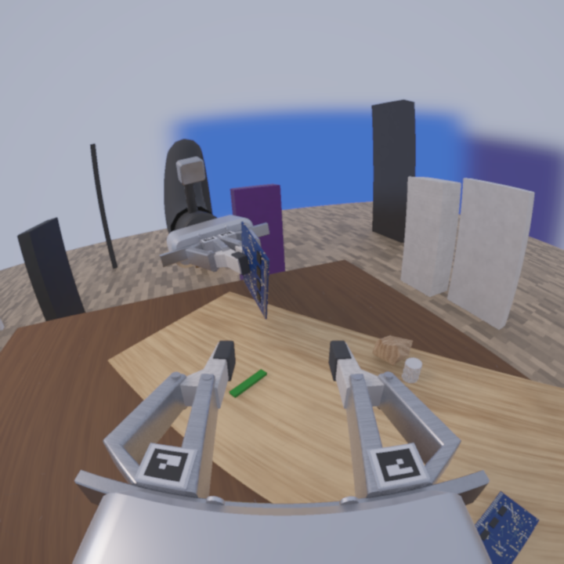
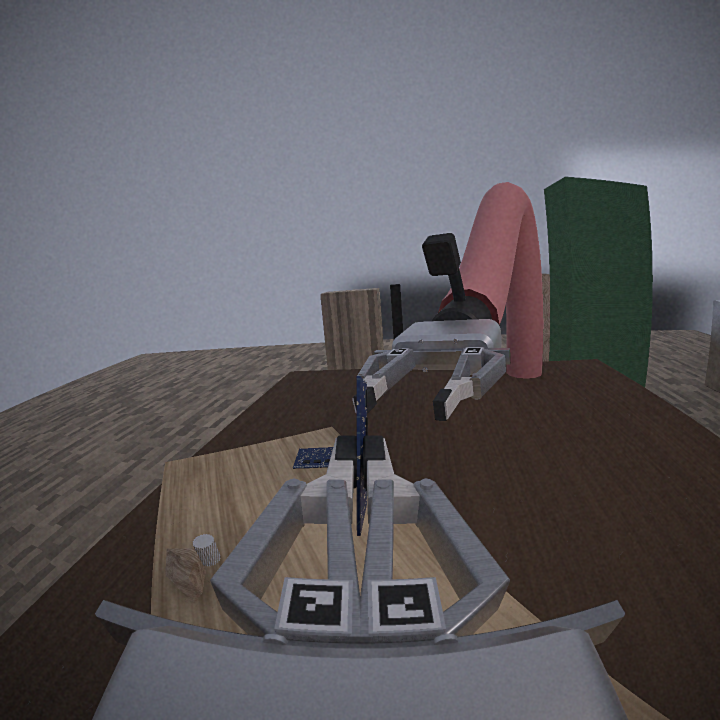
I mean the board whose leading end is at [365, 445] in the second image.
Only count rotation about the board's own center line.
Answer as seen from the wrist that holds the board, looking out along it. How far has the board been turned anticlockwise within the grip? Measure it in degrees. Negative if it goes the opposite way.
0.0
